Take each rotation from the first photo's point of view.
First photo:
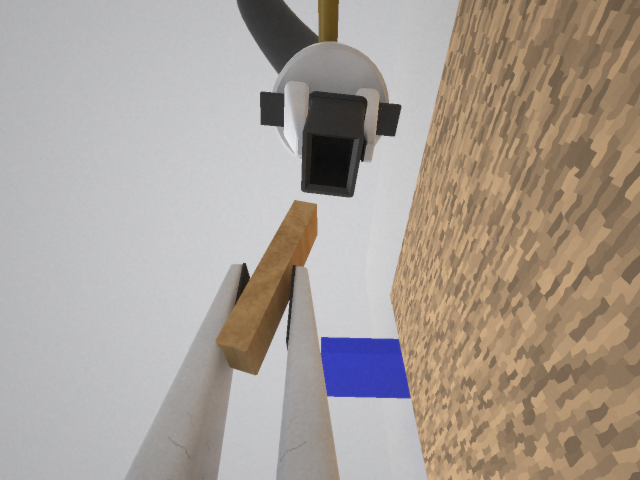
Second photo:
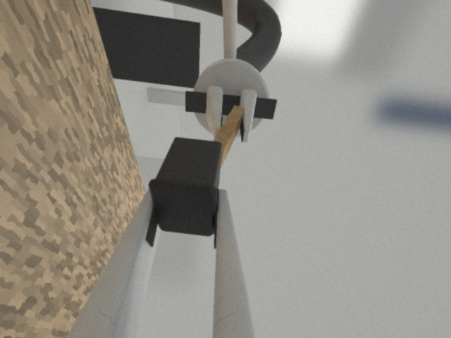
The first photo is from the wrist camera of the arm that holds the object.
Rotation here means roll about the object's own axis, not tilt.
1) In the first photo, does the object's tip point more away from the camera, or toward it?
Away
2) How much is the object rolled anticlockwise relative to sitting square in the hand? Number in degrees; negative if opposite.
3
